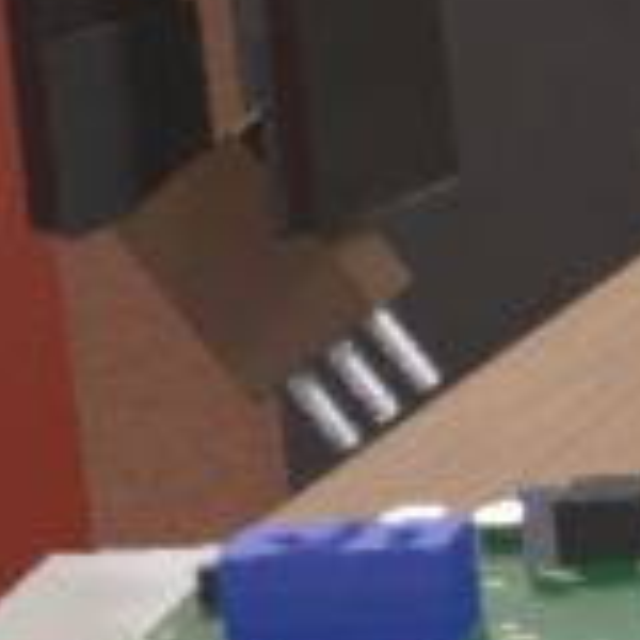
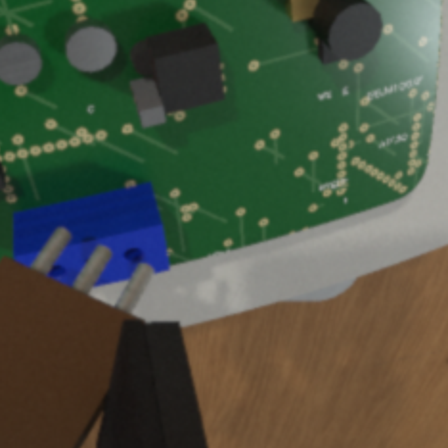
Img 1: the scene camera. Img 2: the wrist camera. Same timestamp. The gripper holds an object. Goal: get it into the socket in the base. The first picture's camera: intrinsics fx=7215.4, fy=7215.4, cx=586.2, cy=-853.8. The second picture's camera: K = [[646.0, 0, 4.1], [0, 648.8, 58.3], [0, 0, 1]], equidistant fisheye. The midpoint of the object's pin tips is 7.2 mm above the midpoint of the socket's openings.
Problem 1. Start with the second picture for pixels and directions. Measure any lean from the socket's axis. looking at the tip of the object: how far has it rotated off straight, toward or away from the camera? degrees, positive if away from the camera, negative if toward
-4°

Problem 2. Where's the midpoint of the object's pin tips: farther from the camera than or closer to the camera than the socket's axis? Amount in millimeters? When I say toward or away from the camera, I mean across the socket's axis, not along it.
Closer, 9.6 mm

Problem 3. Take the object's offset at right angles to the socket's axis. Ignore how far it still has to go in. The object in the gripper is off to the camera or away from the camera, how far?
To the camera, 9.6 mm.

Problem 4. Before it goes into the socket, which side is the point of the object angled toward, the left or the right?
It's angled toward the right.

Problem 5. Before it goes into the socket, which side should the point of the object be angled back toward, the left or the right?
It should be angled back toward the left.

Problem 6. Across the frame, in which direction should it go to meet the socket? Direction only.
left

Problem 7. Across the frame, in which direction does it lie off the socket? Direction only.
right

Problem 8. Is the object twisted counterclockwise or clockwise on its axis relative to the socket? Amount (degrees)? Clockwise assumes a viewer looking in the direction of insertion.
Clockwise, 16°

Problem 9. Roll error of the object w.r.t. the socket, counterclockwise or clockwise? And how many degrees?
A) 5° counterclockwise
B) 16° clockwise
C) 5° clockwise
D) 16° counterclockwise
B
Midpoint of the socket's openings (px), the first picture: (343,536)
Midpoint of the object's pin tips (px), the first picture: (391,415)
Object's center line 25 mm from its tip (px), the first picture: (197,173)
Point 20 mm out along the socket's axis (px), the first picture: (313,291)
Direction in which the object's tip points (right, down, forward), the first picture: [0.63, 0.77, -0.07]
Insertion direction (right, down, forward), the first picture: [0.12, 0.99, 0.07]
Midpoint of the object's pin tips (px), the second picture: (104,251)
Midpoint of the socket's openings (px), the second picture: (94,264)
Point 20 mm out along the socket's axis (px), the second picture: (111,396)
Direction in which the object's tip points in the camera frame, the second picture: [0.53, -0.54, 0.65]
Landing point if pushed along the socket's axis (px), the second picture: (97,208)
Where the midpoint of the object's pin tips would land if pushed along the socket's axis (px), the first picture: (401,502)
